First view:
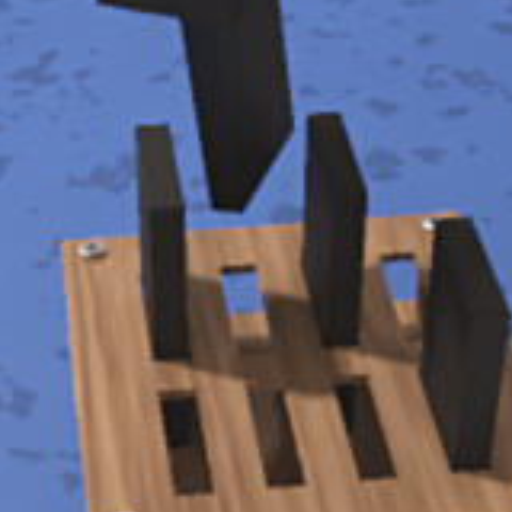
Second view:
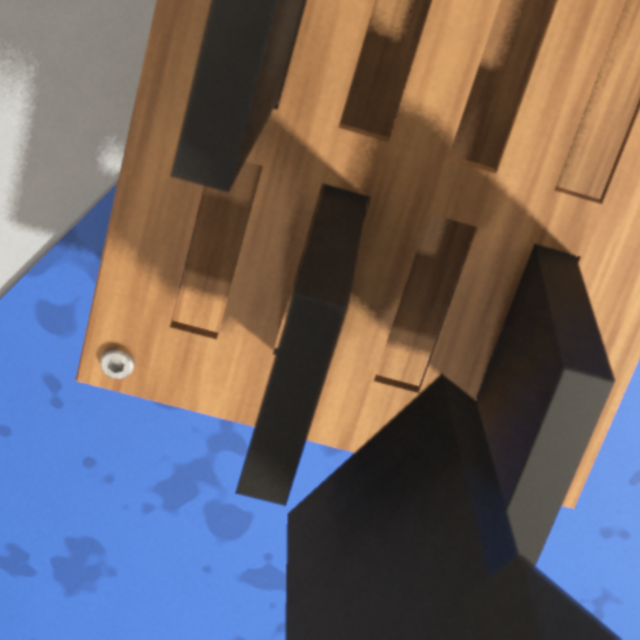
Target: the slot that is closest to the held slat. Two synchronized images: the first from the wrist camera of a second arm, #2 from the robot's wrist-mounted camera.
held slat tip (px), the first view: (254, 169)
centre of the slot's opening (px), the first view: (246, 308)
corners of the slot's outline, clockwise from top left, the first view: (218, 266), (255, 264), (276, 352), (237, 355)
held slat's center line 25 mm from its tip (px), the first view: (235, 36)
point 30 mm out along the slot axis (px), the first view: (248, 158)
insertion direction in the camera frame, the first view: [0.02, 0.69, 0.72]
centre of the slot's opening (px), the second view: (423, 306)
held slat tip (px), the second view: (380, 456)
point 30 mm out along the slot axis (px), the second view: (420, 438)
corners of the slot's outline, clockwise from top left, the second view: (429, 213), (477, 227), (418, 393), (373, 381)
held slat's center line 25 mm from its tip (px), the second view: (400, 626)
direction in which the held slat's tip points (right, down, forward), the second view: [-0.13, -0.36, 0.92]
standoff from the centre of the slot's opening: 0.0222 m
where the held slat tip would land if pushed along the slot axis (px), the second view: (388, 358)
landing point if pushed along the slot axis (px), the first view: (252, 277)
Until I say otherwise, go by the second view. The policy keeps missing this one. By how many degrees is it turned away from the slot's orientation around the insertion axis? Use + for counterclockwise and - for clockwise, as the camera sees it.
-28.2°
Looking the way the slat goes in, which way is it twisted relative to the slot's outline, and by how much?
Clockwise, 28.2°
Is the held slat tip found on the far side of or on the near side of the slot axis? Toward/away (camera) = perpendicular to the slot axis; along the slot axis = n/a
far side
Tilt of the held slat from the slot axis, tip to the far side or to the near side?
near side
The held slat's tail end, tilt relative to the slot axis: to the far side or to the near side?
far side
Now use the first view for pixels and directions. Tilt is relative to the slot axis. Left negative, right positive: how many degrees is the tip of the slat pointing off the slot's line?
7.6°
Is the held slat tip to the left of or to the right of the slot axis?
right
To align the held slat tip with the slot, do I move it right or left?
left
